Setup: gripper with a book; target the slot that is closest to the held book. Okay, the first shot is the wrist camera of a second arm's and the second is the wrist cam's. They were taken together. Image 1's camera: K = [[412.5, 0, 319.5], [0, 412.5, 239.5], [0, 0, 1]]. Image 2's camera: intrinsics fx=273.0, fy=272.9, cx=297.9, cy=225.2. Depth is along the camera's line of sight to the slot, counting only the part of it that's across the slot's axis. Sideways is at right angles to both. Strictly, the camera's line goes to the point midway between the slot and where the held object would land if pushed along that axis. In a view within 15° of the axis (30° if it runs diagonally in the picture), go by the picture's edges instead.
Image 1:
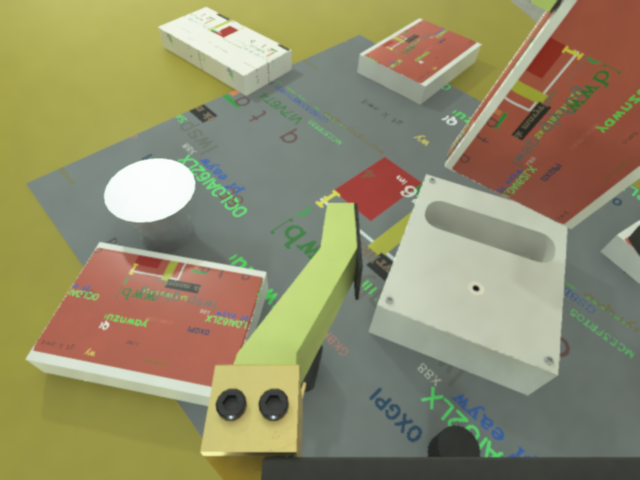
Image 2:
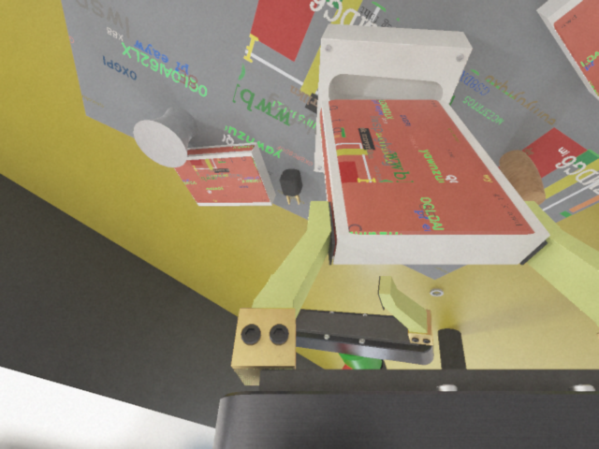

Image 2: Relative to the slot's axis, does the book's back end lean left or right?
right
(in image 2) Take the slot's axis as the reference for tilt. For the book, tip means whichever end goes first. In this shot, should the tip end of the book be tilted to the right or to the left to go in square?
It should be tilted to the right.
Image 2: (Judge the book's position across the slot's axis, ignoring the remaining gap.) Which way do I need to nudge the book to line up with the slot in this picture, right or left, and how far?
Right, 2 mm
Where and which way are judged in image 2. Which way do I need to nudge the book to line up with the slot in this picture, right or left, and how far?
Right, 2 mm
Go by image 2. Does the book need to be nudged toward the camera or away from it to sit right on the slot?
Away from it
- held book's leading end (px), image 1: (508, 186)
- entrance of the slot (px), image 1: (488, 230)
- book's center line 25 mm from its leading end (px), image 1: (537, 156)
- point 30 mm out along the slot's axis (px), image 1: (507, 198)
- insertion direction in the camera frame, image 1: [-0.04, 0.60, 0.80]
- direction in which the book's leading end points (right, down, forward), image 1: [-0.24, 0.53, 0.81]
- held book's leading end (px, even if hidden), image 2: (379, 115)
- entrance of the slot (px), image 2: (383, 94)
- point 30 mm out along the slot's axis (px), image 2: (382, 114)
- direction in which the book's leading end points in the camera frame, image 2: [0.00, -0.76, 0.65]
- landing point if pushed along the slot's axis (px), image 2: (380, 91)
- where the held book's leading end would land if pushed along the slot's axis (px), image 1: (485, 226)
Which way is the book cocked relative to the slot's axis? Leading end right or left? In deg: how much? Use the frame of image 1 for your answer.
12 degrees left
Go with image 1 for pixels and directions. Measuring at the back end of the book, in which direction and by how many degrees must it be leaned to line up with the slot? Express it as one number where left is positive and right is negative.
+12°
